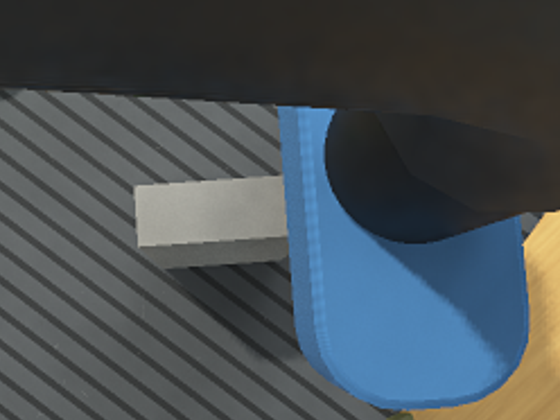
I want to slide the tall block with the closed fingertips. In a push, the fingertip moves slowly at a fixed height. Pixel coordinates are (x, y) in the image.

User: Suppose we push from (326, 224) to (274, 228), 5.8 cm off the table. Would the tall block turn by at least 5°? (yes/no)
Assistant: no
